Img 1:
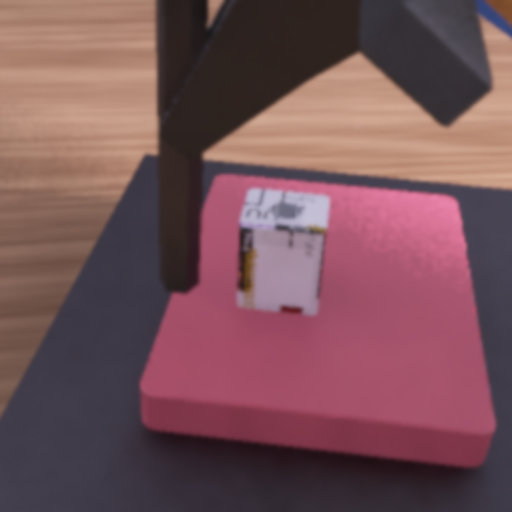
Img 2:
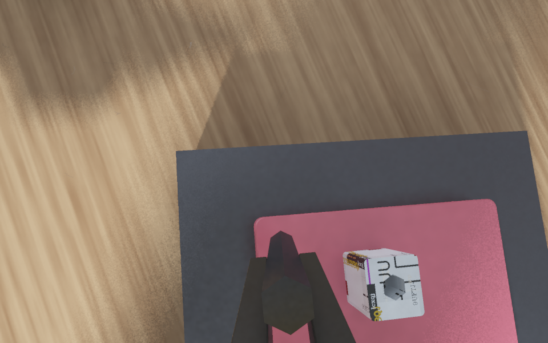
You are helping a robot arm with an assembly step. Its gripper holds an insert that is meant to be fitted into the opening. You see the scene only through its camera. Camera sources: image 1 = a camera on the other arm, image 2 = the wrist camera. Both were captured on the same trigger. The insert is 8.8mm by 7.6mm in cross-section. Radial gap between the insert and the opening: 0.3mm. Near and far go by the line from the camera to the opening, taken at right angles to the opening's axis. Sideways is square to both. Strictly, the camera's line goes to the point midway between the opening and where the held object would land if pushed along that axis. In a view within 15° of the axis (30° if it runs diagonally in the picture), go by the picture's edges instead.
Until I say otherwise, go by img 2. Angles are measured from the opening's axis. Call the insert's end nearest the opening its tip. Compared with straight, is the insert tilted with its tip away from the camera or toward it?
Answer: It's tilted with its tip away from the camera.
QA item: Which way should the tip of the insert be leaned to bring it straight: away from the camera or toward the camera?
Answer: The tip should be leaned 4.8° toward the camera.
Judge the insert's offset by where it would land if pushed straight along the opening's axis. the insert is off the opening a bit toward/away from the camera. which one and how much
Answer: toward, 45 mm
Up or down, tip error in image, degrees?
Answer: Up 6.0°
